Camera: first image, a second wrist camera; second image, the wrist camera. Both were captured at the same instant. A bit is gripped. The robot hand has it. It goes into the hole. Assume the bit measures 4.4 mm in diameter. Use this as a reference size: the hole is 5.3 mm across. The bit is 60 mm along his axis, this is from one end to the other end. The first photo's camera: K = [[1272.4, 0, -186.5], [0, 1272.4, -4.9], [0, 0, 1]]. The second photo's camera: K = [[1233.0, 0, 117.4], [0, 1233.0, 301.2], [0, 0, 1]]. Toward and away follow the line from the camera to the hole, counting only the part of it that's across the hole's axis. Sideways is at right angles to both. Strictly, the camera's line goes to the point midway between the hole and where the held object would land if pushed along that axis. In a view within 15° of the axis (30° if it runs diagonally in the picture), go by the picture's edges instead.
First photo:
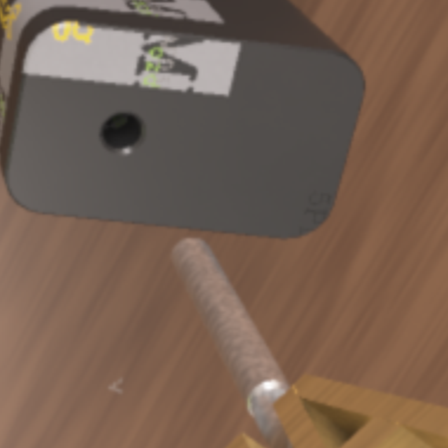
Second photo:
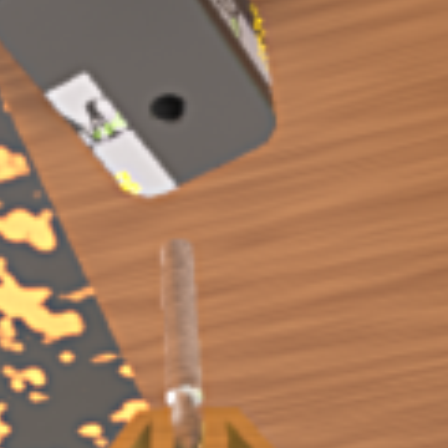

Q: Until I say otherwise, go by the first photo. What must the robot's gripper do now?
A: It's lined up and straight, so slide it straight in.
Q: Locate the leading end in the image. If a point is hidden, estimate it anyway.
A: (189,253)
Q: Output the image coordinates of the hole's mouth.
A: (123,132)
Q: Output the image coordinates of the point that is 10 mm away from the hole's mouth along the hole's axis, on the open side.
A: (141,166)
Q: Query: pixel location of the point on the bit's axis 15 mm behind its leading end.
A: (231,329)
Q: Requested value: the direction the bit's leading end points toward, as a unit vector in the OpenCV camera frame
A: [0.00, -0.32, 0.95]
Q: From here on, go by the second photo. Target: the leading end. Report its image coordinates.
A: (176,247)
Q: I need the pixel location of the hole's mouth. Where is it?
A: (168,109)
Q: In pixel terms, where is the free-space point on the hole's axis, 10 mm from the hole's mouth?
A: (171,151)
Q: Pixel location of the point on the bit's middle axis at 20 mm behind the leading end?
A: (182,357)
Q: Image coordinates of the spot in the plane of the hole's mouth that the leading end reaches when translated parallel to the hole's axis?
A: (168,108)
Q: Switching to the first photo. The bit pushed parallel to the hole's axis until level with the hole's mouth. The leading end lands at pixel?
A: (125,134)
